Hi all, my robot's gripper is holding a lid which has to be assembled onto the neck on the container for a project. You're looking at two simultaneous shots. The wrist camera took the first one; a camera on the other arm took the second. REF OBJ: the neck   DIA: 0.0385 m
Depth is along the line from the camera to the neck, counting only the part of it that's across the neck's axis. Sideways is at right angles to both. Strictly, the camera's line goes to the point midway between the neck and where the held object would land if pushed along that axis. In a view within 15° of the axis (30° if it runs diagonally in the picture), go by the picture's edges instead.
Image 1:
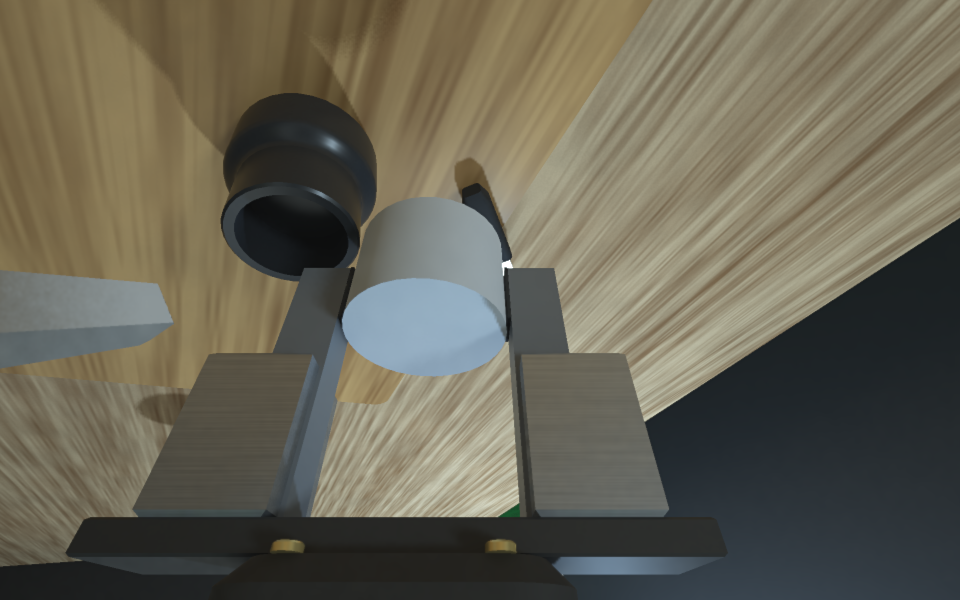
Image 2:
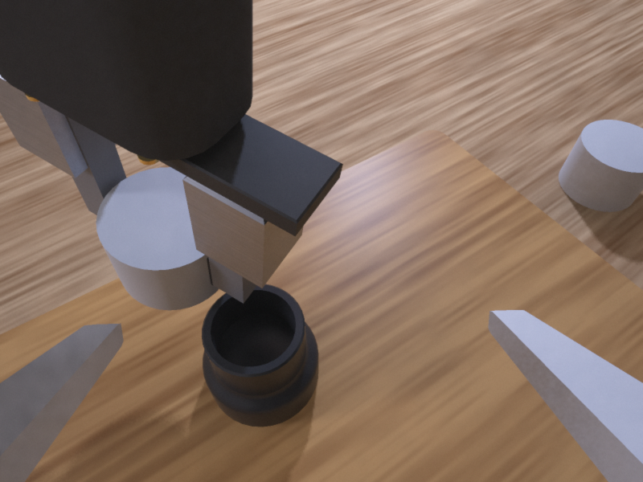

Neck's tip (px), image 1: (293,239)
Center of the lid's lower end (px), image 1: (433,254)
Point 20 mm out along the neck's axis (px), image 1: (283,288)
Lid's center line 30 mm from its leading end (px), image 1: (425,331)
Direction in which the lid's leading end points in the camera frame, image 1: [0.00, -0.76, 0.65]
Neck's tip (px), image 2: (253,326)
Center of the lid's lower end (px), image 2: (176,260)
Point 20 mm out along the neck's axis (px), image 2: (246,298)
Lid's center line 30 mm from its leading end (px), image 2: (164,216)
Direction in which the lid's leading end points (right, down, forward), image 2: [-0.12, 0.54, 0.84]
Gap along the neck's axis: 5.2 mm
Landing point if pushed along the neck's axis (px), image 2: (179,268)
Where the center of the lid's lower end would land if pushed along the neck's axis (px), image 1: (431,243)
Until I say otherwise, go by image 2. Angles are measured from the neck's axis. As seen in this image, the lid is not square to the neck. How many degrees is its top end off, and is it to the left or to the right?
4 degrees, to the right
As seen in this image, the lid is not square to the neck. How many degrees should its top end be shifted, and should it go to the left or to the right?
4 degrees, to the left
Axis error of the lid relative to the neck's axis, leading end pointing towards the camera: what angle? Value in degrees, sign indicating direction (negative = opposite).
-7
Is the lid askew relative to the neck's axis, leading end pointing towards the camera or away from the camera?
Away
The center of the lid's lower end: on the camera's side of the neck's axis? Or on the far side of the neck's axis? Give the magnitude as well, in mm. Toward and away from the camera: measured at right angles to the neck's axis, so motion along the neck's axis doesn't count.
Far side, 36.9 mm
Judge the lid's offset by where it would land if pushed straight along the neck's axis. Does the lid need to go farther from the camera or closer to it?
Closer to the camera, by 36.9 mm.
